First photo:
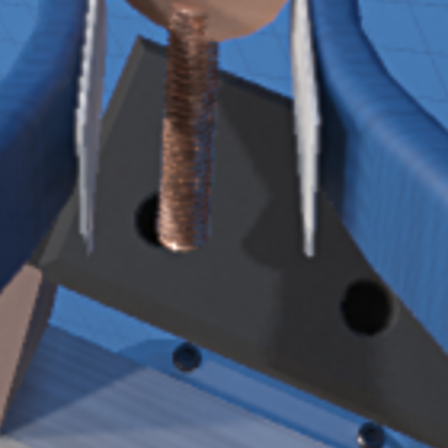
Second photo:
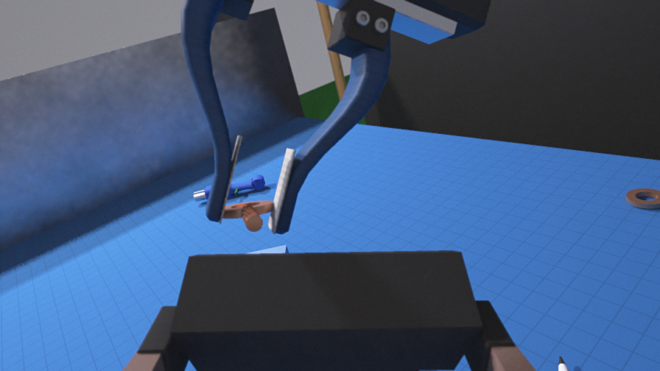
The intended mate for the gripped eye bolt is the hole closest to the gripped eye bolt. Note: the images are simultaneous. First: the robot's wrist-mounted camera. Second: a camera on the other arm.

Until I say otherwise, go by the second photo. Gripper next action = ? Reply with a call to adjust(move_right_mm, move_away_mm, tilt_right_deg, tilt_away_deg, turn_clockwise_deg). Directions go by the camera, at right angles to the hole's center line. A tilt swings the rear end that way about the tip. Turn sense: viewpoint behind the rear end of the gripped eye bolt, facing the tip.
adjust(-2.7, 3.0, 5, -45, 0)
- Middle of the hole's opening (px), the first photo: (163, 219)
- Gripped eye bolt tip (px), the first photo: (183, 235)
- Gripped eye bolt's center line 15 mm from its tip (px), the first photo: (189, 128)
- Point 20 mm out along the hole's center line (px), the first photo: (165, 201)
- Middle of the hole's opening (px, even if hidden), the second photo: (239, 270)
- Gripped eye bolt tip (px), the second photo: (254, 223)
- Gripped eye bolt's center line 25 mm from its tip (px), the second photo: (249, 213)
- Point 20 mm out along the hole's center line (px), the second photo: (246, 219)
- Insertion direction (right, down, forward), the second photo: [0.02, 0.74, -0.68]
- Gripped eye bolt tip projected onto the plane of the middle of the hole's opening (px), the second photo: (248, 266)
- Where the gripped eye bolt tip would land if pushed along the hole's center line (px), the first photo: (180, 248)

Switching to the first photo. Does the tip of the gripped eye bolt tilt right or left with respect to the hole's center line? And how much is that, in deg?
1 degree left

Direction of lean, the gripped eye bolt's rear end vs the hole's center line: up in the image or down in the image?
Up

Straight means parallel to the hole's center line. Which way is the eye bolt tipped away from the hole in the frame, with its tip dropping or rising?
dropping
